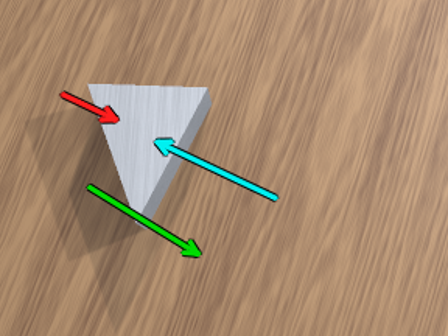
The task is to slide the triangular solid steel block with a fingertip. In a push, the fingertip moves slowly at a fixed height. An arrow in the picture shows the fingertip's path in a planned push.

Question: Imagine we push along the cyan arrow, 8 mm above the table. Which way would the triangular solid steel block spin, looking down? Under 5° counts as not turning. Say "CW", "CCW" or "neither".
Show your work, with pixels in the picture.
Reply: The push goes from (275, 197) to (157, 142).
In the picture, it goes mostly left.
The center of mass is at (148, 136).
The push's line passes through the center of mass.
Pushing left, through the center of mass, slides it with almost no turn.
Answer: neither
